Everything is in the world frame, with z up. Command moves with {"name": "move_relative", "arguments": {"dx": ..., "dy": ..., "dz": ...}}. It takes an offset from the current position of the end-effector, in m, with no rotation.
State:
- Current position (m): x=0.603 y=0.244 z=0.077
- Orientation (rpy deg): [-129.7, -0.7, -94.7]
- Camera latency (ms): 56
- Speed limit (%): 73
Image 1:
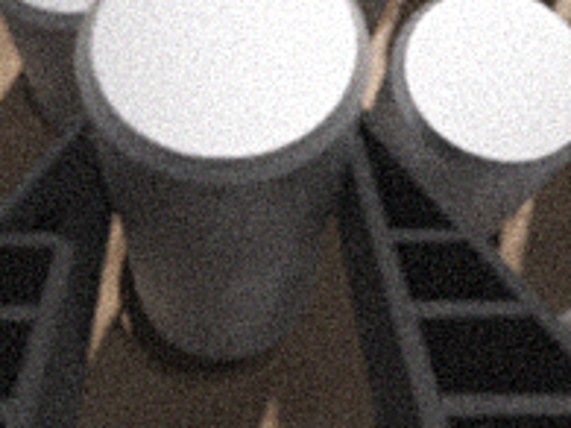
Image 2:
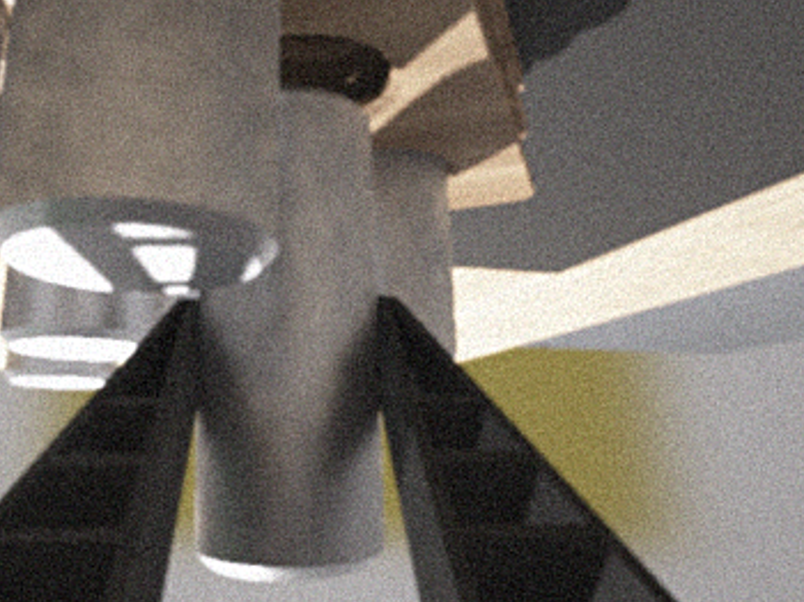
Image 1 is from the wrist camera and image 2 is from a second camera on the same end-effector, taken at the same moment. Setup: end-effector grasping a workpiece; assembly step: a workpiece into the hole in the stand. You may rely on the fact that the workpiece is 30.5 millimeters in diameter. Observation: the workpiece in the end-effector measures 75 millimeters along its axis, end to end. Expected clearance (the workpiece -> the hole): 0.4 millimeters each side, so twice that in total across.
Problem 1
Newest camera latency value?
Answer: 56 ms
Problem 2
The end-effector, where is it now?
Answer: x=0.603 y=0.244 z=0.077
